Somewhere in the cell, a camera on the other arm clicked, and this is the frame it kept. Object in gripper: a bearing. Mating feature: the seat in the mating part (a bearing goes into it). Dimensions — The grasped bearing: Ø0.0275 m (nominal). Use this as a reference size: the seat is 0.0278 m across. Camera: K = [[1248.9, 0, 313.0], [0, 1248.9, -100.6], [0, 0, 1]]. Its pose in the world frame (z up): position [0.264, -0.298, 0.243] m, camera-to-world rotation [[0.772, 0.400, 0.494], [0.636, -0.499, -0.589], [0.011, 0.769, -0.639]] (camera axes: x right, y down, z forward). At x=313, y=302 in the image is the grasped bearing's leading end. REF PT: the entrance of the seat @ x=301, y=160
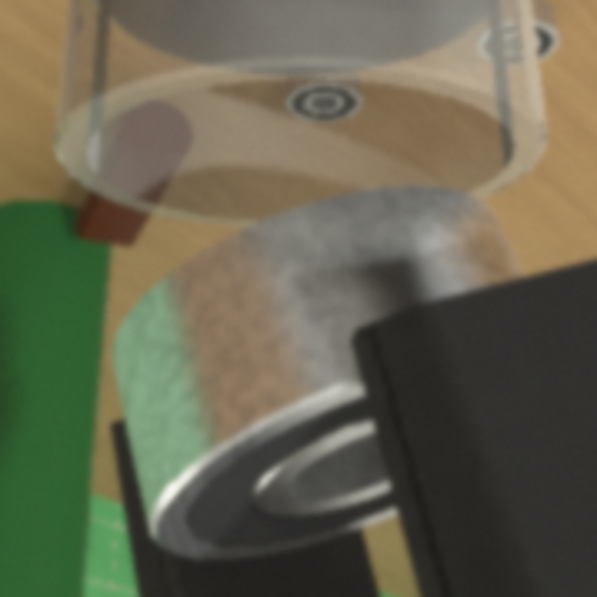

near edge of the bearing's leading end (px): x=299, y=206
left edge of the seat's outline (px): x=89, y=164
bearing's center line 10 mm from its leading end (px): x=363, y=448
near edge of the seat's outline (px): x=299, y=78
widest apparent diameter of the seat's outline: 427 px
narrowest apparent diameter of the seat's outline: 142 px
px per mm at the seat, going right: 15.3
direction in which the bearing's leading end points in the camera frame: [-0.31, -0.70, 0.64]
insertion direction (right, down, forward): [-0.02, -0.86, 0.51]
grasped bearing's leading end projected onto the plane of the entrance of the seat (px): x=311, y=195
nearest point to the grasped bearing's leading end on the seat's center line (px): x=302, y=275
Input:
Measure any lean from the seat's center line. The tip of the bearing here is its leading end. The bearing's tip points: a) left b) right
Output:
a
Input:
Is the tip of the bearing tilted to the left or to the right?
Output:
The tip is tilted to the left.
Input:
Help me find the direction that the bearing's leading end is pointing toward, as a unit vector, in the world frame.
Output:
[-0.21, -0.23, -0.95]
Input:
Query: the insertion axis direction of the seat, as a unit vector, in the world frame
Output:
[-0.10, 0.12, -0.99]
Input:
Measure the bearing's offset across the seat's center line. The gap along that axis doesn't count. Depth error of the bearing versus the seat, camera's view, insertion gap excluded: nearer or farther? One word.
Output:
farther
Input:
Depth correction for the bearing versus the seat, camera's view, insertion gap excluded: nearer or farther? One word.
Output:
nearer
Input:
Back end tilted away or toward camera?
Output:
toward
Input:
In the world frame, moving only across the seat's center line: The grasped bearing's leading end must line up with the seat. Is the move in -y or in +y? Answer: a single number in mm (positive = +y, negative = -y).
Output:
+5.2
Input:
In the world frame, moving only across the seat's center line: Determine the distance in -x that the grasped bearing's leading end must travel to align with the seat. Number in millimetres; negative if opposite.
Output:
+5.1
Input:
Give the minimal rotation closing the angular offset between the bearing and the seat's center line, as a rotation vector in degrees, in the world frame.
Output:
[20, -6, -3]
